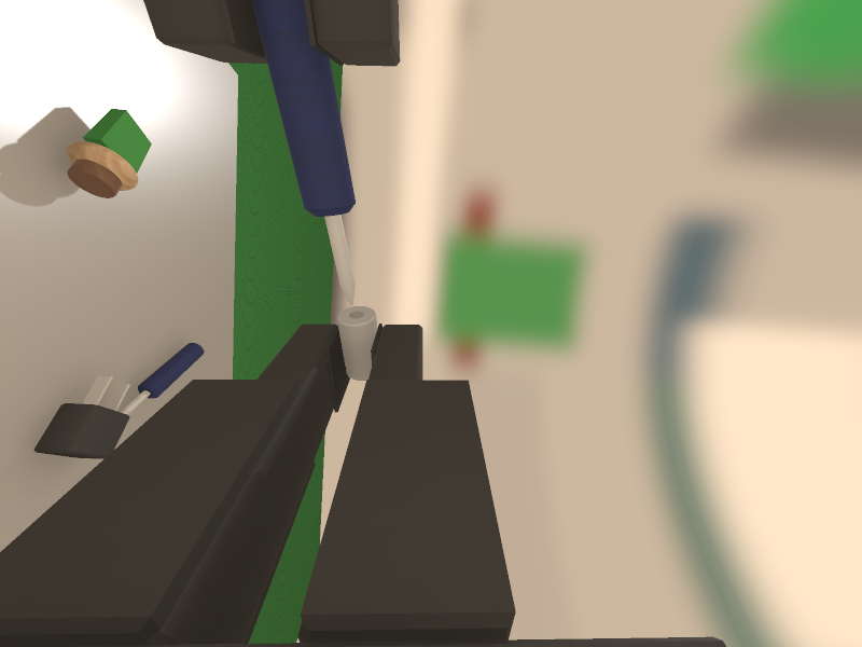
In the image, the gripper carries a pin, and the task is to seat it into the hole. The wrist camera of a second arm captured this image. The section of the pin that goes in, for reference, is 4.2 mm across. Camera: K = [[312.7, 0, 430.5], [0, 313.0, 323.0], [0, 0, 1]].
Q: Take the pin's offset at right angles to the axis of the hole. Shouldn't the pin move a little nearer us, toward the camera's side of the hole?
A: No
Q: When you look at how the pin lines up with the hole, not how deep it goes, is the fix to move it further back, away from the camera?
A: Yes
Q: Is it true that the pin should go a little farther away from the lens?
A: Yes
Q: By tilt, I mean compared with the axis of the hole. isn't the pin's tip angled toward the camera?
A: yes
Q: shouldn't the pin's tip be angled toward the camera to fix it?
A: no
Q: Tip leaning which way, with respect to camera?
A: Toward the camera.
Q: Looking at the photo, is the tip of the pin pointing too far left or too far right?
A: It's pointing too far right.
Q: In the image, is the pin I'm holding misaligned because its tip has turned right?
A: Yes
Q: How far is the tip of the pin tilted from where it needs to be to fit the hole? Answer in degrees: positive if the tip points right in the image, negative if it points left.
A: +4°
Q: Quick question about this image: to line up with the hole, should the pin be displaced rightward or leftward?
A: It should be displaced rightward.
